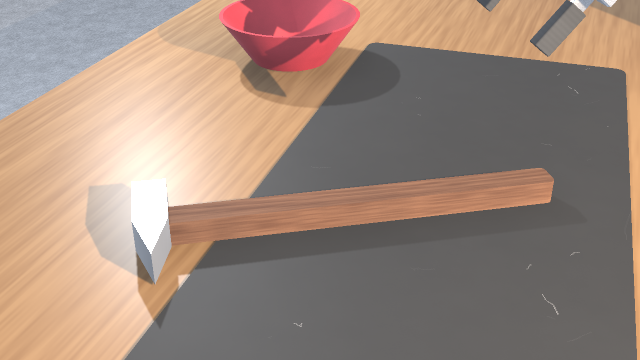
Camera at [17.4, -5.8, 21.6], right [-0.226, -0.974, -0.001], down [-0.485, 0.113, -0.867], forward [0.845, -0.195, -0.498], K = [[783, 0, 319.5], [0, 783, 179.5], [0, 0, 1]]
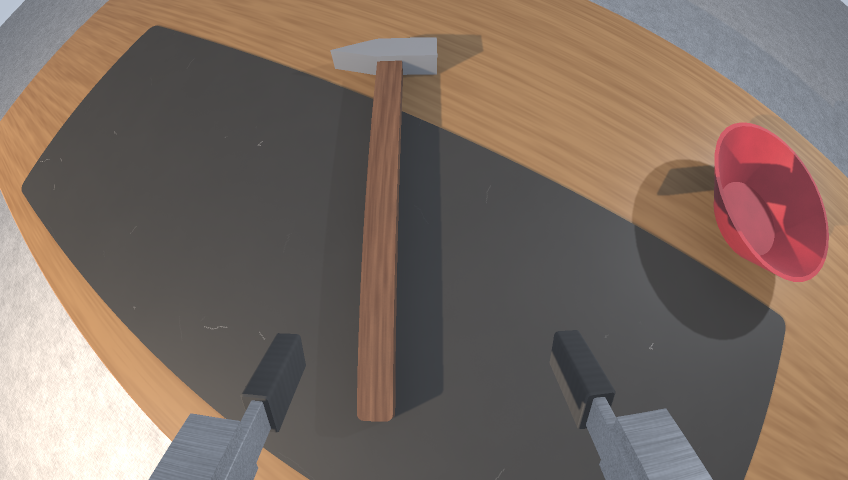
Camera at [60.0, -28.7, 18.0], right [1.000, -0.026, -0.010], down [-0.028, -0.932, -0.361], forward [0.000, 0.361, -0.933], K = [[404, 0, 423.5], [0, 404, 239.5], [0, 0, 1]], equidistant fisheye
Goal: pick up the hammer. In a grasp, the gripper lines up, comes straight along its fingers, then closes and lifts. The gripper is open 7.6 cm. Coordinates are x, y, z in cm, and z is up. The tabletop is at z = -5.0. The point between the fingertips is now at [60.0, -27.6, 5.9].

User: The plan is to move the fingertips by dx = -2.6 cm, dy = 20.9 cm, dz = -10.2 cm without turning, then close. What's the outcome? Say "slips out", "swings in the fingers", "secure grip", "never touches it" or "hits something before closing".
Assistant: secure grip
